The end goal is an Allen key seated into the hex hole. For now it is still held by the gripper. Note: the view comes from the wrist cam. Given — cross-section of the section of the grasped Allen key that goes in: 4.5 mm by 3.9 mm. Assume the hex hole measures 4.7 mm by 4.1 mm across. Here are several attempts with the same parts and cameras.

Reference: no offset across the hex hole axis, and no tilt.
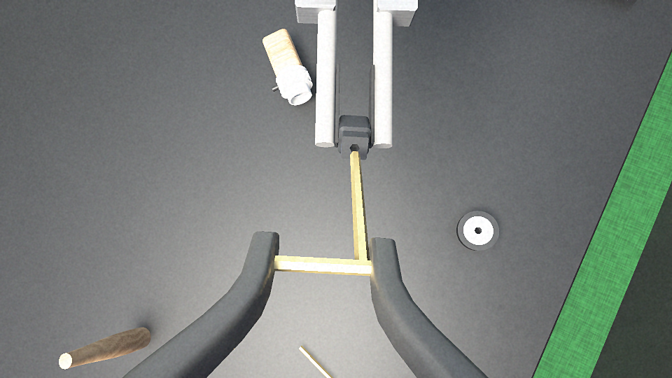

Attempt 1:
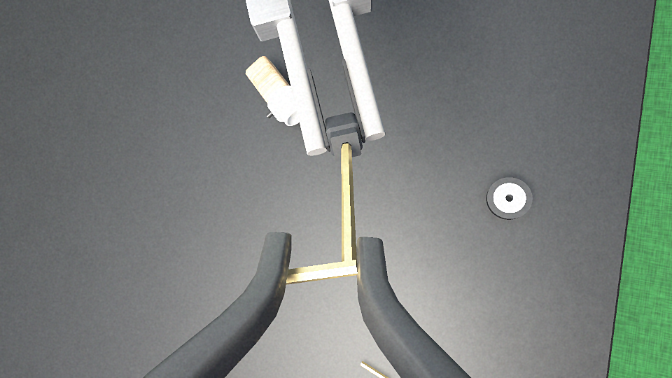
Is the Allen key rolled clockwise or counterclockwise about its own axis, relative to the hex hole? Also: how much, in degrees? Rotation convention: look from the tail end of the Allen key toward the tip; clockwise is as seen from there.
0 degrees
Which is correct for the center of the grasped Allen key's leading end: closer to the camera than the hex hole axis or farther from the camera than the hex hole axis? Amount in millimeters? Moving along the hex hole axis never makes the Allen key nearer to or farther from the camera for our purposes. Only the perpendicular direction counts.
0.0 mm
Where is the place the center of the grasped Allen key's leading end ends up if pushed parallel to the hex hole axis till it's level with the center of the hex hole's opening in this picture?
(346, 146)

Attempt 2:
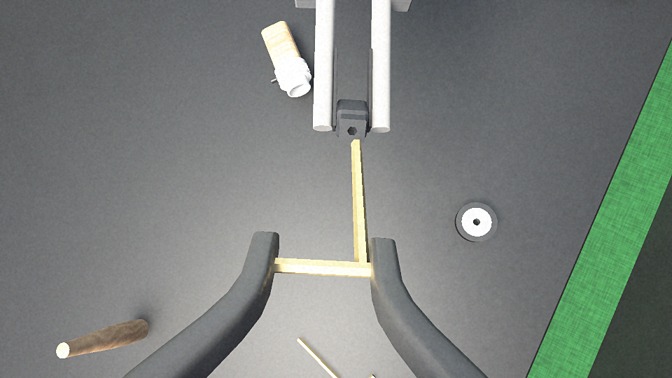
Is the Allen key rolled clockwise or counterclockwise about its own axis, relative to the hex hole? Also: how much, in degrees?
0 degrees
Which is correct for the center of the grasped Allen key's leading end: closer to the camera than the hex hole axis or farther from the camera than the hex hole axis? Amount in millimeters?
1.0 mm farther
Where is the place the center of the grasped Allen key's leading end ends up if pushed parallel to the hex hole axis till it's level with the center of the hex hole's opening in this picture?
(355, 132)
